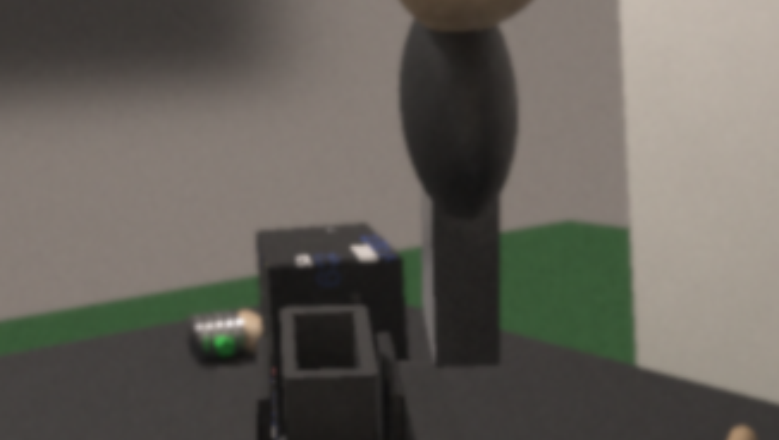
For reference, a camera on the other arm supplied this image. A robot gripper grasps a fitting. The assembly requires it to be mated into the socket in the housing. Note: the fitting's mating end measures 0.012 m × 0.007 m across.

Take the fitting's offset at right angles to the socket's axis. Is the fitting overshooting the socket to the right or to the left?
right

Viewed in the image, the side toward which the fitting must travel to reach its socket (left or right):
Left

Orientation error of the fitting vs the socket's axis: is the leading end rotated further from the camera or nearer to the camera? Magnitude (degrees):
Nearer, 1.3°

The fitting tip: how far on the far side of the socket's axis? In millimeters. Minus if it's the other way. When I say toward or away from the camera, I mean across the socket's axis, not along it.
-2

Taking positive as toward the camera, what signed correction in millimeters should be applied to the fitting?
-2 mm

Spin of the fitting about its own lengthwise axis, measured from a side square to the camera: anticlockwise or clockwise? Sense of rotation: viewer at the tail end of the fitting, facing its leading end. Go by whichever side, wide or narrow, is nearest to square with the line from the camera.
Anticlockwise
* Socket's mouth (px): (326, 339)
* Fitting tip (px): (460, 339)
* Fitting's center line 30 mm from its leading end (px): (456, 83)
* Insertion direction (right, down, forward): [0.04, 0.94, 0.33]
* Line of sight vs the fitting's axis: 60.3°
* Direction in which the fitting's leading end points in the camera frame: [0.07, 0.95, 0.31]
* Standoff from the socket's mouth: 2 mm
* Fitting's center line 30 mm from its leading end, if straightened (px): (466, 85)
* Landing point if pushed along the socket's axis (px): (460, 354)
